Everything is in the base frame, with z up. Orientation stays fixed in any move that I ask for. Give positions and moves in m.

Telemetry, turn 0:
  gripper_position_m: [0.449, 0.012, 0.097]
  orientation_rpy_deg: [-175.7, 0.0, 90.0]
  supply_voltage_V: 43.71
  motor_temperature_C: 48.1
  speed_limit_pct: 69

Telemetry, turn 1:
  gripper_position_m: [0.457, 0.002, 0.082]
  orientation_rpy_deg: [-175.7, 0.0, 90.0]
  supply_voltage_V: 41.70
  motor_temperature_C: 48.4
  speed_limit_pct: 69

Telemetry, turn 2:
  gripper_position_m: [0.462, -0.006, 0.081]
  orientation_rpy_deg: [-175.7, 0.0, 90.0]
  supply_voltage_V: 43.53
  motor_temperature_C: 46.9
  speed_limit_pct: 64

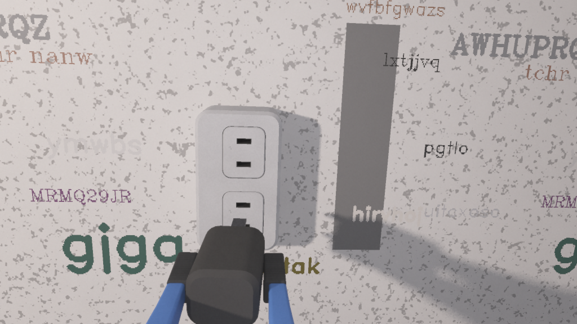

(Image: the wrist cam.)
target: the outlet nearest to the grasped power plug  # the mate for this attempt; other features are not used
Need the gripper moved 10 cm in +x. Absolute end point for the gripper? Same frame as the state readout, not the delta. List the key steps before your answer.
Now at [0.462, -0.006, 0.081]
Move by [0.100, 0.000, 0.000]
x: 0.462 + 0.100 = 0.562
y: -0.006 + 0.000 = -0.006
z: 0.081 + 0.000 = 0.081
So: [0.562, -0.006, 0.081]
